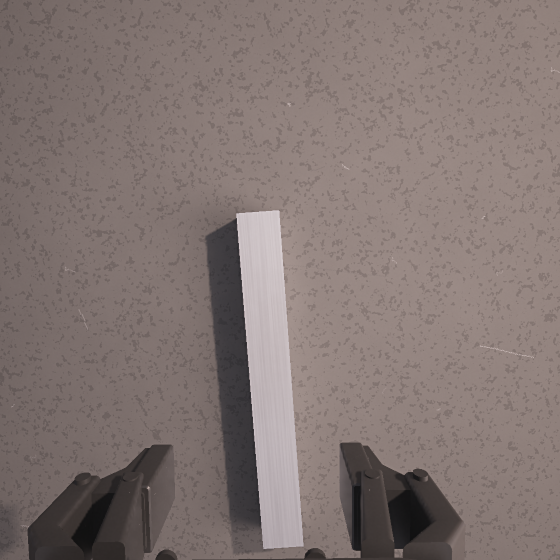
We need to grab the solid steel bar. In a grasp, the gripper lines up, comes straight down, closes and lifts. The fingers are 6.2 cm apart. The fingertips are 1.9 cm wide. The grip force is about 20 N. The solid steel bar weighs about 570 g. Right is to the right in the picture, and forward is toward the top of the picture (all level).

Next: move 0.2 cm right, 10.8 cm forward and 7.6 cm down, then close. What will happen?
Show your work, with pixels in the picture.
Open fingertips: [213, 208] and [323, 207]
Their height above the table: 0.8 cm
Way in: clear.
The fingers overlap it by 0.8 cm from their tips.
Width at the pads: 2.3 cm
Once gripped, the pads press on it head-on.
Weight: about 570 g
Center of mass: [271, 380], 9.4 cm horizontally from the middle of where it's gripped
That's more twist than the pads can resist.
Answer: It swings in the fingers, since they grip too far from its center of mass.

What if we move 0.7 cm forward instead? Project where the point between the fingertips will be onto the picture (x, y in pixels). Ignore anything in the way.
[256, 452]

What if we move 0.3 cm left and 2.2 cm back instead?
[249, 526]

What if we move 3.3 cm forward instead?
[256, 384]

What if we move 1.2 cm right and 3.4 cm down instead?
[286, 428]
